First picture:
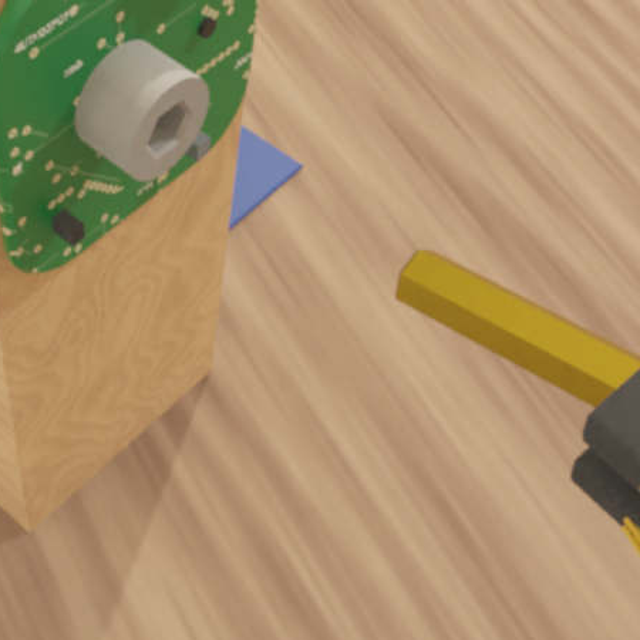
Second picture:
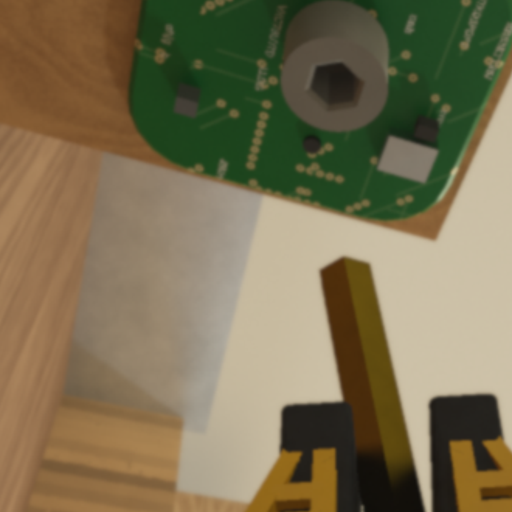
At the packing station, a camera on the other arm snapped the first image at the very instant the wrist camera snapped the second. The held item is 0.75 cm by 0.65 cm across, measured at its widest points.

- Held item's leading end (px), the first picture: (411, 273)
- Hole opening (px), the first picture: (169, 130)
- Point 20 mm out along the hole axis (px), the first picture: (284, 211)
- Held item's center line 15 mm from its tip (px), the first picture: (521, 331)
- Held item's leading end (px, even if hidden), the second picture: (345, 274)
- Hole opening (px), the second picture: (334, 86)
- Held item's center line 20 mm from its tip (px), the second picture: (370, 395)
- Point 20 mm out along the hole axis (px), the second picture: (329, 171)
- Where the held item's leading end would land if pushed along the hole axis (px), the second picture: (353, 97)
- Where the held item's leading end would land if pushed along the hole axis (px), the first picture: (175, 109)
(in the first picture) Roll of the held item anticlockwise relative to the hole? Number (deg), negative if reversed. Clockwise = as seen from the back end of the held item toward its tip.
20
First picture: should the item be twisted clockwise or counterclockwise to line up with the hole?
clockwise
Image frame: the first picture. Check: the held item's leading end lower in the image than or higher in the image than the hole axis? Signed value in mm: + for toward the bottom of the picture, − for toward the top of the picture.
-3
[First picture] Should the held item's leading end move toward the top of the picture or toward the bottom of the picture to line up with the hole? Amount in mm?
3 mm down
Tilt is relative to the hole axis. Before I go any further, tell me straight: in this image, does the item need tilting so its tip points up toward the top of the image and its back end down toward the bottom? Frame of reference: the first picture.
Yes
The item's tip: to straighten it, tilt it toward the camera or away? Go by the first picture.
Toward, by 8°.
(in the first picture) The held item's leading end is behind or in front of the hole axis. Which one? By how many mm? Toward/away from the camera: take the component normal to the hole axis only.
2 mm in front
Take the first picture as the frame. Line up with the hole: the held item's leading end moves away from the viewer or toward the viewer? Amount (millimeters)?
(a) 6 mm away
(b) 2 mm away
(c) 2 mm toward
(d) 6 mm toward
b
